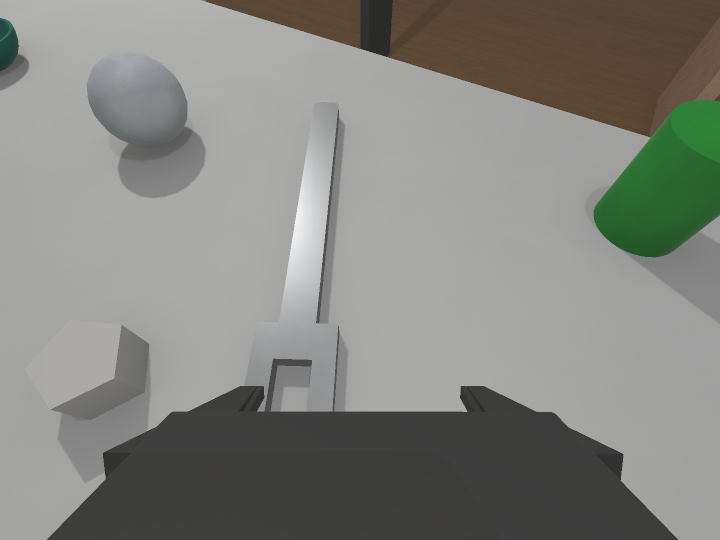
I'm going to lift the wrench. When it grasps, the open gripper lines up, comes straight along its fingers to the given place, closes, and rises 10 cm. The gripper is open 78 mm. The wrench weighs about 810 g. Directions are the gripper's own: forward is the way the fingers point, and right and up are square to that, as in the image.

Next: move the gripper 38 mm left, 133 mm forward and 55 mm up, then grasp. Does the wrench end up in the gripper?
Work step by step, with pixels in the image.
Open fingertips: (258, 235) and (363, 235)
Their height above the table: 10 mm
Way in: clear.
The fingers overlap it by 7 mm from their tips.
Width at the pads: 23 mm
Once gripped, the pads press on it head-on.
Weight: about 810 g
Center of mass: (310, 235)
The pads can hold that.
Answer: Yes.

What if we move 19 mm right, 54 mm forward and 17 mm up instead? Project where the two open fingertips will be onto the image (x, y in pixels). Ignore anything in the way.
(324, 314) and (469, 314)

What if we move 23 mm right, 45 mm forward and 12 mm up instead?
(330, 328) and (481, 329)
